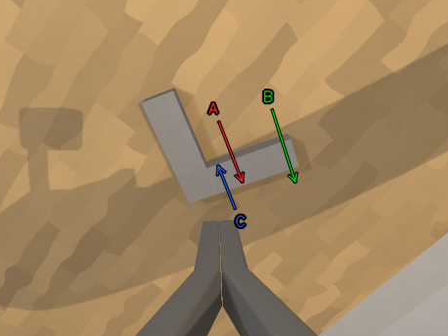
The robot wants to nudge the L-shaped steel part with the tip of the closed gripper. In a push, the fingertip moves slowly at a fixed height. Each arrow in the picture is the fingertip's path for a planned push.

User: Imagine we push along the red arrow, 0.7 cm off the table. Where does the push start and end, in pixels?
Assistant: From (218, 121) to (242, 181)

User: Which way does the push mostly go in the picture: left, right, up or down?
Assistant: down

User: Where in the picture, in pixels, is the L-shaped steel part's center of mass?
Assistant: (212, 155)

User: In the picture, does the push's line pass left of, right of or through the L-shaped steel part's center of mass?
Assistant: Right of it

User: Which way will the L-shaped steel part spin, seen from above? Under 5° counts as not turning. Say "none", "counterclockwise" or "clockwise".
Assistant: clockwise
